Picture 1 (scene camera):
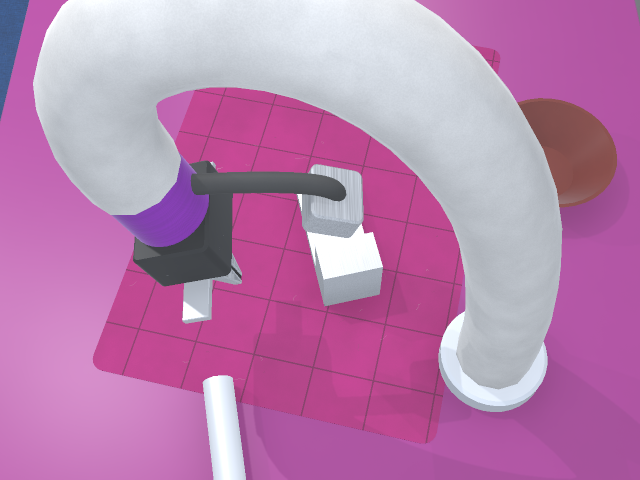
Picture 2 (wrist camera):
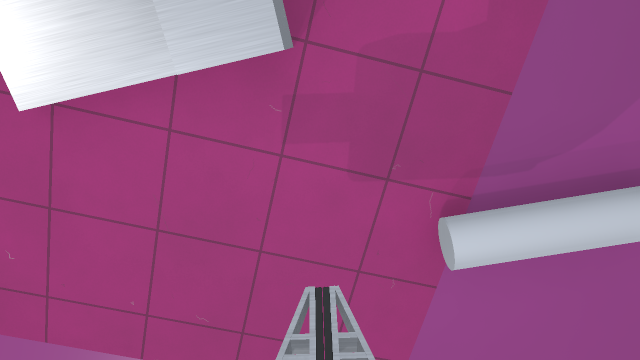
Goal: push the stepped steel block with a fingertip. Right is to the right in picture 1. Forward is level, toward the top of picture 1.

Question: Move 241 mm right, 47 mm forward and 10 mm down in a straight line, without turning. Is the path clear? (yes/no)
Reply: yes
